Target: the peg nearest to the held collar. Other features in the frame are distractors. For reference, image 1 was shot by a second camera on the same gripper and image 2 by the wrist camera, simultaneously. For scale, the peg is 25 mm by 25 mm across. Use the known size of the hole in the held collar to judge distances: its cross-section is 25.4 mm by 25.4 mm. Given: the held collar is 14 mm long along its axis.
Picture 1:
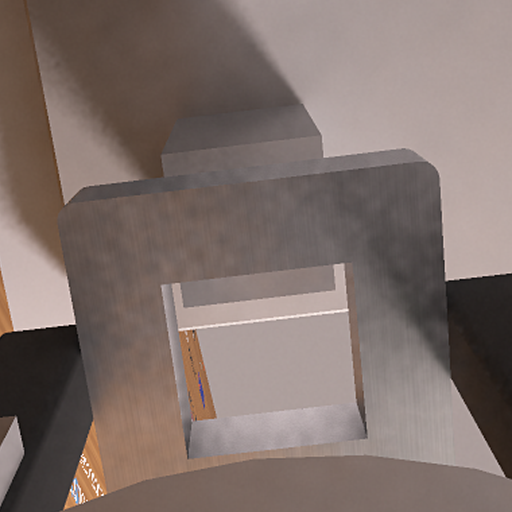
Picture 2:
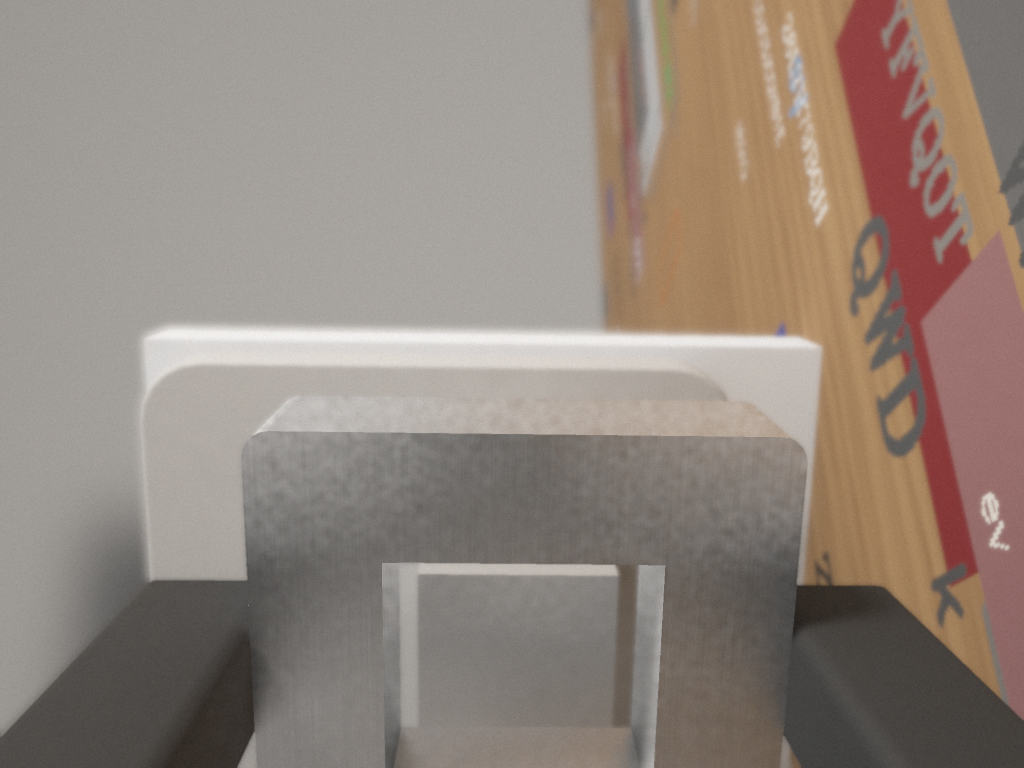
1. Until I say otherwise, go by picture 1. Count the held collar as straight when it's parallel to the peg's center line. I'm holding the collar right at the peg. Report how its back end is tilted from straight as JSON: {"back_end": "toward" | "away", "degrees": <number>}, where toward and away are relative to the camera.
{"back_end": "toward", "degrees": 1.6}

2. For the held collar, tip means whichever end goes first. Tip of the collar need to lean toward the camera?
Yes

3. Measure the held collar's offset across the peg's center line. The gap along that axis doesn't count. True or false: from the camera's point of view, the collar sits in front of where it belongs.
False

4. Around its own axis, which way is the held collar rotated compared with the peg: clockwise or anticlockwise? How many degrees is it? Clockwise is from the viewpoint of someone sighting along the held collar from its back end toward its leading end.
0.0 degrees

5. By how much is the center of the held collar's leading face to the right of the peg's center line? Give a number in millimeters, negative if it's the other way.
1

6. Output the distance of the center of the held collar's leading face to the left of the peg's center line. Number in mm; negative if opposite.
-1
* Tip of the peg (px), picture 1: [250, 224]
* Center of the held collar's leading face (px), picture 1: [264, 333]
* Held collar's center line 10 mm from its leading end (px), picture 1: [266, 354]
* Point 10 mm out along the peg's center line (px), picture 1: [251, 239]
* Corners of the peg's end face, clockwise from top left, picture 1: [160, 154], [321, 135], [335, 290], [183, 308]
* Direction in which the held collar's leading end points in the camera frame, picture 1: [-0.02, -0.33, 0.94]
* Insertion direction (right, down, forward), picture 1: [-0.02, -0.35, 0.94]
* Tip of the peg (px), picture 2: [516, 667]
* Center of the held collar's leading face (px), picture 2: [518, 621]
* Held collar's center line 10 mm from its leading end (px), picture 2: [520, 670]
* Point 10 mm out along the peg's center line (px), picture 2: [518, 710]
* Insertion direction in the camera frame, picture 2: [-0.02, -0.19, 0.98]
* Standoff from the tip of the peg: 15 mm
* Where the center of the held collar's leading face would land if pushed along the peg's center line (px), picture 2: [515, 568]
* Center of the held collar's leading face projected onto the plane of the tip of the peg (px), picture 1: [262, 303]
